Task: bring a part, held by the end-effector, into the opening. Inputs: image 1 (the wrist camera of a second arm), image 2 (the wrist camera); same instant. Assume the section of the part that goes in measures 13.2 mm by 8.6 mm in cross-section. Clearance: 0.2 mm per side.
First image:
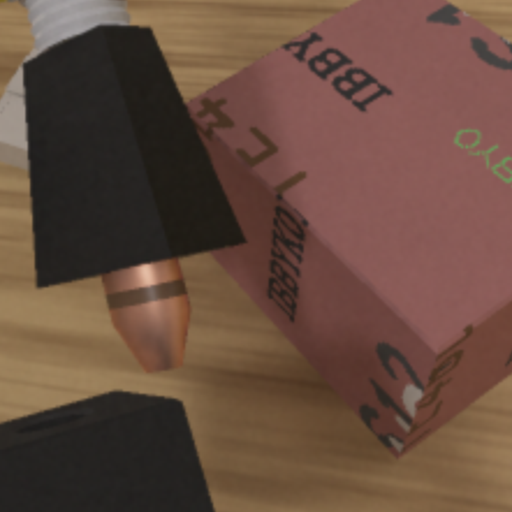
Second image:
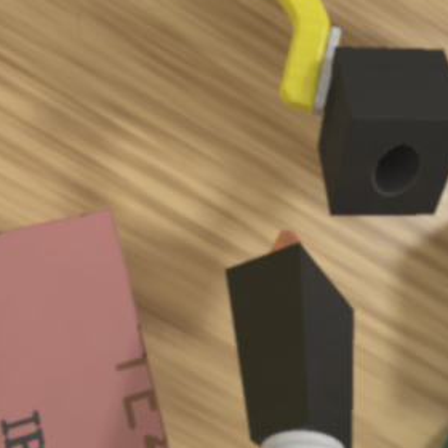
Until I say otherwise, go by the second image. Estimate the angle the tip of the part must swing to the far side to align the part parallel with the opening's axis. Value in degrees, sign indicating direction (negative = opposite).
-2
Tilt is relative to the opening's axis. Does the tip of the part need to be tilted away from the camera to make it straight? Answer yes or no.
no
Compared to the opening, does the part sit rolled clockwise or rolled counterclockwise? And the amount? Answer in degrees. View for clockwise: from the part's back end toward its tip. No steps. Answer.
counterclockwise, 33°
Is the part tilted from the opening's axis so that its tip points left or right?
right
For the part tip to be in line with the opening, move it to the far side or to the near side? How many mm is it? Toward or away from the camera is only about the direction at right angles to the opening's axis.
near side, 14.1 mm
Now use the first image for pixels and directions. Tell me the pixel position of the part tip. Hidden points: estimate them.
(163, 369)
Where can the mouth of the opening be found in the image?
(50, 420)
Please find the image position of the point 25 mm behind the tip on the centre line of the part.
(121, 193)
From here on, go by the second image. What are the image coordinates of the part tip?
(289, 237)
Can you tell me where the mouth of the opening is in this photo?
(397, 171)
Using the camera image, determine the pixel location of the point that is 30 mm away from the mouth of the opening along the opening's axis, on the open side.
(433, 294)
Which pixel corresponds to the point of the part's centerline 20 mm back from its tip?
(294, 313)
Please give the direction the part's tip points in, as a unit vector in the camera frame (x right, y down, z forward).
[-0.04, -0.73, 0.69]
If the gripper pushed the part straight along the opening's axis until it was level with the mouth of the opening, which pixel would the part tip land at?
(288, 236)
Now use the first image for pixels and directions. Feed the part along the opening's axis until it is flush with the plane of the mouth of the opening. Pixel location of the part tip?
(164, 371)
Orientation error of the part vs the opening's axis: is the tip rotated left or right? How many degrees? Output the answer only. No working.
left, 3°
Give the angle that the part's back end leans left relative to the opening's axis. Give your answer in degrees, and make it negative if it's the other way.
-3
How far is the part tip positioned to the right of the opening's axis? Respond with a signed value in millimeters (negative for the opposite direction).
15.5
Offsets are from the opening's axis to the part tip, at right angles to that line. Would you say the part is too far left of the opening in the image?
No
